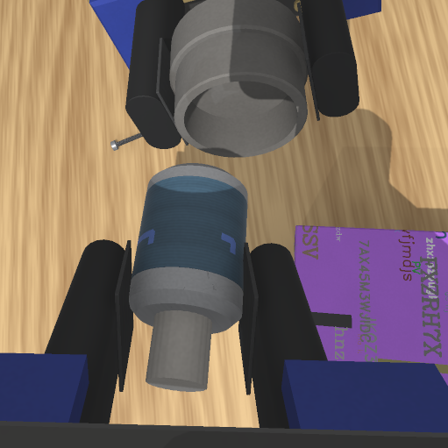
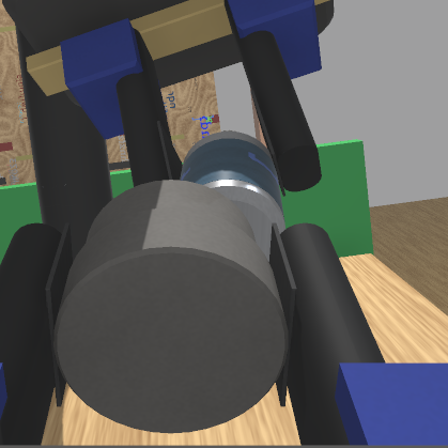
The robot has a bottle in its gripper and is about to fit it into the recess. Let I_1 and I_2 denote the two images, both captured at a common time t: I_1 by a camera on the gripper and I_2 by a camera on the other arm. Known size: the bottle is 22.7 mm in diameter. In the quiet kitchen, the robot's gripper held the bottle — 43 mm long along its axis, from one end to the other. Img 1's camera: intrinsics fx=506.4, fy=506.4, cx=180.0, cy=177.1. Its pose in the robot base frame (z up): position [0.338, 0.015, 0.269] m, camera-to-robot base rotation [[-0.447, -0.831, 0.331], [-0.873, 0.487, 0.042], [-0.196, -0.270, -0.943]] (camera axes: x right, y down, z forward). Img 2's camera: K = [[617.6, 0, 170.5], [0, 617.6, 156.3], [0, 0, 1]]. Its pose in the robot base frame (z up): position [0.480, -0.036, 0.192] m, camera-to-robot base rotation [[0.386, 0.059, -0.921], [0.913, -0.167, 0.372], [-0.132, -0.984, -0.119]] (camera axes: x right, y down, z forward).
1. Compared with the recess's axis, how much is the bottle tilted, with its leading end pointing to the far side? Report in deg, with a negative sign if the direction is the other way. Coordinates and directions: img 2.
1.2
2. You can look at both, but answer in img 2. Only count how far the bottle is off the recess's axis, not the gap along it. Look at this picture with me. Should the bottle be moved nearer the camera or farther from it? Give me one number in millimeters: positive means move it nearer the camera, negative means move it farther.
+5.9 mm
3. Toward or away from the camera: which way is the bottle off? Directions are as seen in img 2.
Away from the camera
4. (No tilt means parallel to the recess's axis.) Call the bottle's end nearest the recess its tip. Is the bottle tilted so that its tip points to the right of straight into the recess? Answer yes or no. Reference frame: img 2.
no
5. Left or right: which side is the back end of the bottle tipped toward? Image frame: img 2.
Right
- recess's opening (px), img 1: x=240, y=120
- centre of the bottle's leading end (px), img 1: x=198, y=186
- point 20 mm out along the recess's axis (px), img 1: x=243, y=196
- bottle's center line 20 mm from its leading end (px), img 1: x=189, y=268
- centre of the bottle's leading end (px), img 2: x=228, y=241
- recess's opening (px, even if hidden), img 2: x=170, y=255
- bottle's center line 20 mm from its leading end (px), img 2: x=228, y=192
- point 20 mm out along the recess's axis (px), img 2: x=170, y=202
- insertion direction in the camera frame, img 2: [0.00, 0.40, -0.91]
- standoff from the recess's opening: 12.7 mm
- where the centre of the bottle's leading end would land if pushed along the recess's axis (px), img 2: x=235, y=278
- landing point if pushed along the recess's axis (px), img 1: x=198, y=141
